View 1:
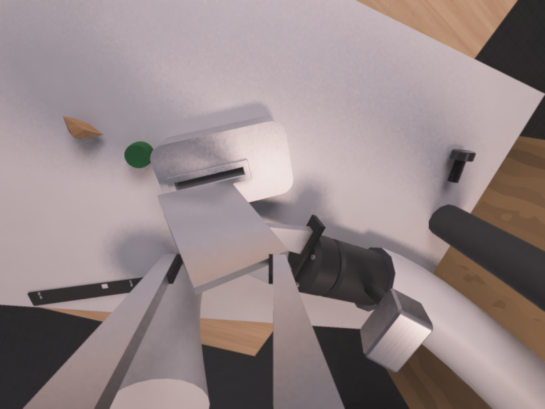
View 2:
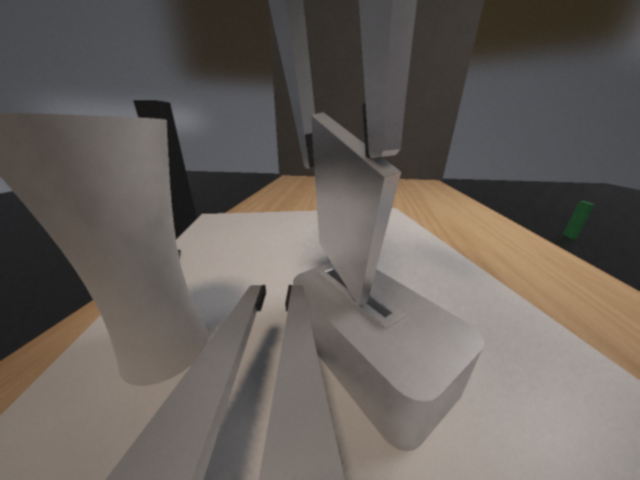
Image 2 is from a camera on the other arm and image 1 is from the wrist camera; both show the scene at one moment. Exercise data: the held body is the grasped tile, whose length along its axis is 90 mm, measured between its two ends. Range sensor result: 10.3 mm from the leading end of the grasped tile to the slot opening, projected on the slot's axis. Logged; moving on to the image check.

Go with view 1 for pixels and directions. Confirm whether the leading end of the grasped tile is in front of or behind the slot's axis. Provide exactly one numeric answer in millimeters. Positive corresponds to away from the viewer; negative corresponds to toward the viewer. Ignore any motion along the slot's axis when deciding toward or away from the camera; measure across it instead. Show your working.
View 1: tip at (195,190), slot at (210,179)
View 2: tip at (340,269), slot at (355,289)
Let g be the gap along the axis, d the offset away from view 1's camera, and s the offset to the right in view 1
s ≈ -9.5 mm
In view 1 it looks 10.0 mm out along the axis: 0.32 g + 0.95 d + 0.07 s = 10.0
In view 2 it looks 11.9 mm out along the axis: 0.8 g - 0.21 d - 0.56 s = 11.9
Solving: g = 10.3 mm, d = 7.8 mm
Answer: +7.8
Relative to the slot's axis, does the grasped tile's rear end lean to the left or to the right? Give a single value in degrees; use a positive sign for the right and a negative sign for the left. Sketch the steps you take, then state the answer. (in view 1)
Tip at (195,190)
50 mm back along its center line: (219,227)
If it were straight, that would be at (189,218)
The difference has a component of 31.2 px to the right
At about 1.63 px/mm, that's 31.2 / 1.63 = 19.1 mm
Its rear end leans asin(19.1 / 50) = 22° that way, so its tip points to the left
Answer: +22
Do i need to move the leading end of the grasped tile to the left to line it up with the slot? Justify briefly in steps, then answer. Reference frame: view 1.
Tip at (195,190), slot at (210,179)
Gap along the axis ≈ 10.3 mm
Pushed straight in, it lands at (196,185)
Its miss has a component of 12.0 px to the left
Scale that way ≈ 1.26 px/mm
Offset = 12.0 / 1.26 = 9.5 mm
Answer: no
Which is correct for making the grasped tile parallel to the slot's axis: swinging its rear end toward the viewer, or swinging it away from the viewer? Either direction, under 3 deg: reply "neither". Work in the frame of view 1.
toward
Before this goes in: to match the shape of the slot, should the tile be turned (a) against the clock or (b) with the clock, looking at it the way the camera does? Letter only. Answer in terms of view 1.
a
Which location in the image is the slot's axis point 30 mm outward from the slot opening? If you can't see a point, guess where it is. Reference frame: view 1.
(208,192)
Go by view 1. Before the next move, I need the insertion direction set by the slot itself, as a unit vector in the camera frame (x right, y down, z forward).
[-0.19, -0.40, 0.90]
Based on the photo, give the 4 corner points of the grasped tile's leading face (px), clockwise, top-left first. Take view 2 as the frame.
(319,242), (326,240), (367,302), (358,306)
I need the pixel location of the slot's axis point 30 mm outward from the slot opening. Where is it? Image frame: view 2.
(358,249)
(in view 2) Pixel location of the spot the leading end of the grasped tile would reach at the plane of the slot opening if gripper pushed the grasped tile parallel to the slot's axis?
(340,282)
